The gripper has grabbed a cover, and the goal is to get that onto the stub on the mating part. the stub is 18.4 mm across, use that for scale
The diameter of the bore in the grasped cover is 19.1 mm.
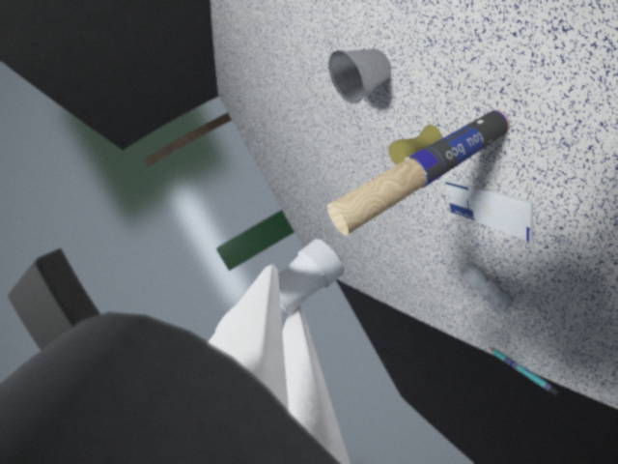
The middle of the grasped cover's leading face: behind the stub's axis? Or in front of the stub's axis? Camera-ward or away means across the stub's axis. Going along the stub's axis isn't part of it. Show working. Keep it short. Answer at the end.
Leading end at [329, 256], stub at [337, 219]
Gap along the axis ≈ 12.4 mm
Pushed straight on, it lands at [348, 244]
Its miss has a component of 3.9 px away from the viewer
Scale that way ≈ 0.55 px/mm
Offset = 3.9 / 0.55 = 7.1 mm
Final answer: behind

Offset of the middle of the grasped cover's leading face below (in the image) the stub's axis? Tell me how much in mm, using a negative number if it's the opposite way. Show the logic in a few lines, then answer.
Leading end at [329, 256], stub at [337, 219]
Gap along the axis ≈ 12.4 mm
Pushed straight on, it lands at [348, 244]
Its miss has a component of 26.8 px toward the bottom of the picture
Scale that way ≈ 1.92 px/mm
Offset = 26.8 / 1.92 = 14.0 mm
Final answer: 14.0

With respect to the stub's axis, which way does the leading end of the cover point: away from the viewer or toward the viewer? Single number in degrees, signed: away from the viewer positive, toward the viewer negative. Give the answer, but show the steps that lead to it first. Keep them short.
If it were straight, the cover would be seen about 78° from end-on
It's seen about 72° from end-on
Its tail end leans 78 - 72 = 6° toward the viewer, so its leading end points away from the viewer
Final answer: 6

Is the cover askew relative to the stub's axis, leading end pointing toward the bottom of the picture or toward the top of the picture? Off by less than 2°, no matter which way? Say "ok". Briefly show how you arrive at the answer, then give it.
Leading end at [329, 256]
30 mm back along its center line: [284, 293]
If it were straight, that would be at [279, 287]
The difference has a component of 7.0 px toward the bottom of the picture
At about 1.98 px/mm, that's 7.0 / 1.98 = 3.5 mm
Its tail end leans asin(3.5 / 30) = 7° that way, so its leading end points toward the top of the picture
Final answer: up
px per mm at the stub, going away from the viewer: 0.6
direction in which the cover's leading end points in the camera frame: [0.76, -0.58, 0.31]
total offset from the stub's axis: 15.7 mm
